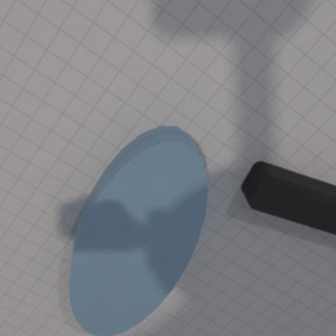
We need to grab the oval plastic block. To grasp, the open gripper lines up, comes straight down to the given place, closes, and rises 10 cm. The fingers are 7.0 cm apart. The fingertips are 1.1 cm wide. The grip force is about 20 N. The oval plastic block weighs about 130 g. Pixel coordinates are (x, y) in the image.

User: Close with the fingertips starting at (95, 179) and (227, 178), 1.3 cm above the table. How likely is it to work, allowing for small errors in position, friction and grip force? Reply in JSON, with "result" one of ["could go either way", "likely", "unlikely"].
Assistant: {"result": "could go either way"}
